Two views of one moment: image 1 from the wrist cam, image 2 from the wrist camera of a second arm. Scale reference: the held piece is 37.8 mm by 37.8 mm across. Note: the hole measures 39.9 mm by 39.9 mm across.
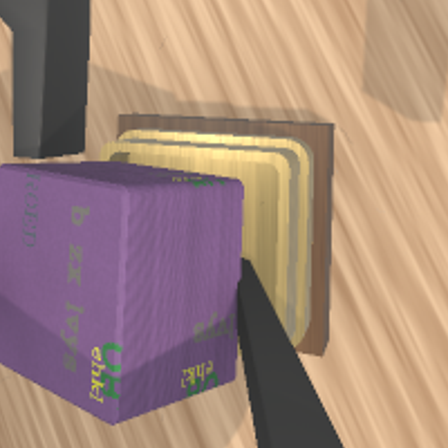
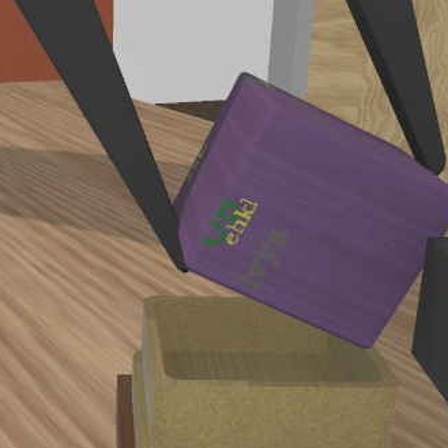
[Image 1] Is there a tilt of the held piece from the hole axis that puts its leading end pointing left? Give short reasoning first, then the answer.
Leading end at [168, 260]
30 mm back along its center line: [53, 279]
If it were straight, that would be at [110, 299]
The difference has a component of 63.7 px left
At about 5.23 px/mm, that's 63.7 / 5.23 = 12.2 mm
Its tail end leans asin(12.2 / 30) = 24° that way, so its leading end points right
=> No
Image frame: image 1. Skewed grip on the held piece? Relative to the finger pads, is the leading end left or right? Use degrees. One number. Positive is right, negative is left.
47
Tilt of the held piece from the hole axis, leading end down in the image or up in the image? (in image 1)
Down
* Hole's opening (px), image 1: [187, 245]
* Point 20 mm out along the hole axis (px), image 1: [156, 266]
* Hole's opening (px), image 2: [258, 336]
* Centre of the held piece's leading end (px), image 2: [262, 273]
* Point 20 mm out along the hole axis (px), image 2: [266, 240]
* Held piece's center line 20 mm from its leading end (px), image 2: [314, 183]
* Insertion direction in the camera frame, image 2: [-0.02, 0.93, 0.35]
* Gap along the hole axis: 13.2 mm
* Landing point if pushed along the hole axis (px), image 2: [257, 335]
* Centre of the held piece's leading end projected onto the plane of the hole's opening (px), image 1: [187, 247]
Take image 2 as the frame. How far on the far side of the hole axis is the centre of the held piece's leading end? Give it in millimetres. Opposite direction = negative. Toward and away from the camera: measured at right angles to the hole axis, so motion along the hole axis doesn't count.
0.3
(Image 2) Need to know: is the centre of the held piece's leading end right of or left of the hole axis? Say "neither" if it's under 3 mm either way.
neither
